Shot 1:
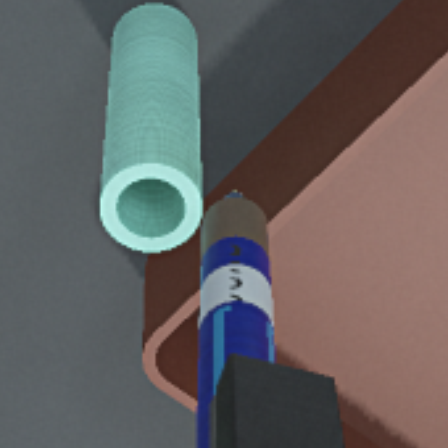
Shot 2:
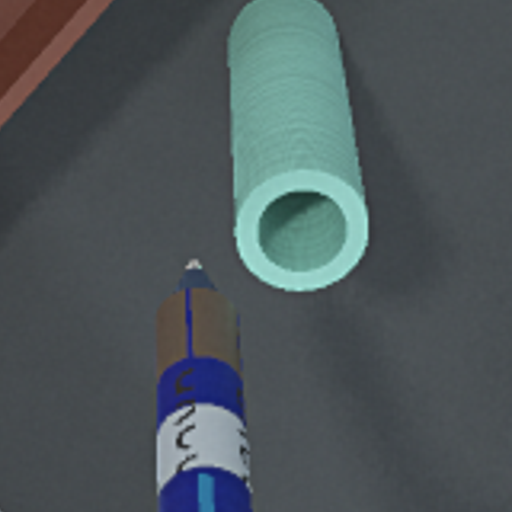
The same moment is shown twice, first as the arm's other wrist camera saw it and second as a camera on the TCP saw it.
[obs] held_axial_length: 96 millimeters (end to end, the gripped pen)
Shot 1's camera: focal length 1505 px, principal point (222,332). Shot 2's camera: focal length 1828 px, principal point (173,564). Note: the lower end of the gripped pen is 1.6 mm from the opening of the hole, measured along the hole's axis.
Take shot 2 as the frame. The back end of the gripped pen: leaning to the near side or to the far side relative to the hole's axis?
Far side
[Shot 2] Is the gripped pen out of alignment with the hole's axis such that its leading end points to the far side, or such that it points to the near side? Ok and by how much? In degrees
Near side, 6°
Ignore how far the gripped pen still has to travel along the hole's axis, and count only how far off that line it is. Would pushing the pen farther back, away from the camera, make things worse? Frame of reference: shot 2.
Yes
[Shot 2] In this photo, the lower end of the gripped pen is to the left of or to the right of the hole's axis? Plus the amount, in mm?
Left, 13.7 mm
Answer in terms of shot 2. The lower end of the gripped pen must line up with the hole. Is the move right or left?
Right
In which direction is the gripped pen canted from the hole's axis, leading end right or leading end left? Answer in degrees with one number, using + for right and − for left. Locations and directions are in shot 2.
-1
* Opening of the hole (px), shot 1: (150,208)
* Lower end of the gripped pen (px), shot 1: (234,192)
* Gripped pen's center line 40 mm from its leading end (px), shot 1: (236,313)
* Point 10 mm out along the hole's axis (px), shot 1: (150,241)
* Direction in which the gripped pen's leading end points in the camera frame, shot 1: [0.00, -0.49, 0.87]
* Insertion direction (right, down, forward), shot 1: [-0.03, -0.58, 0.81]
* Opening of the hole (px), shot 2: (302,231)
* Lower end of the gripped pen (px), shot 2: (194,263)
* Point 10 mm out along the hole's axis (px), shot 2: (305,269)
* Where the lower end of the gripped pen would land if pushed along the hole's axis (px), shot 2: (194,257)
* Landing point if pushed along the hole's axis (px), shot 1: (234,187)
